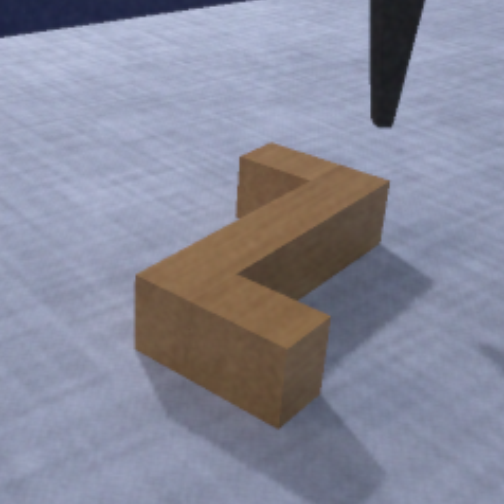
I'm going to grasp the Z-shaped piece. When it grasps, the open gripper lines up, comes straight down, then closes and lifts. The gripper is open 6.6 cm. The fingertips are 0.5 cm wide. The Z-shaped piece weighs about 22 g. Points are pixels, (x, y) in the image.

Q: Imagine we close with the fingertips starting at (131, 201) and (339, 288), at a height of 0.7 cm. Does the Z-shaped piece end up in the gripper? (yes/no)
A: yes
